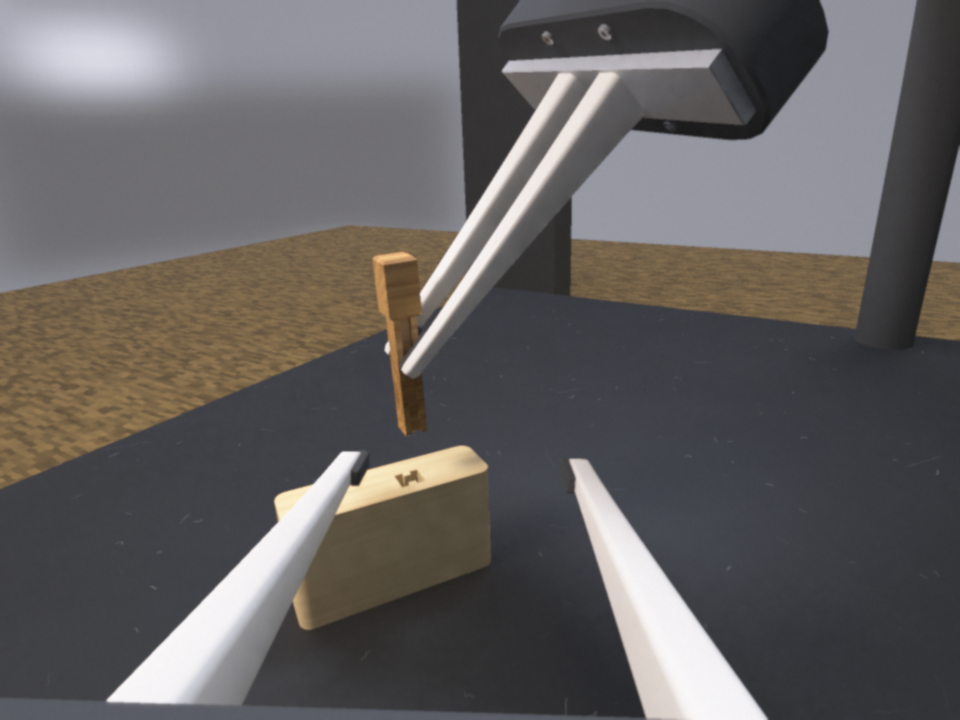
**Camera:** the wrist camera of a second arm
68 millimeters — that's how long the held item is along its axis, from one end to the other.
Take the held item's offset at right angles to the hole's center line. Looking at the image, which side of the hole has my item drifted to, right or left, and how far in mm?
Right, 3 mm
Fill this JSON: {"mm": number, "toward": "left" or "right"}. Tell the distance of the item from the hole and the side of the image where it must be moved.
{"mm": 3, "toward": "left"}
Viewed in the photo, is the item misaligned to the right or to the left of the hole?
Right
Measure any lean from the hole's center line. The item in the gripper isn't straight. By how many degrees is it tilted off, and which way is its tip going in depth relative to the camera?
1.6°, tip away from the camera
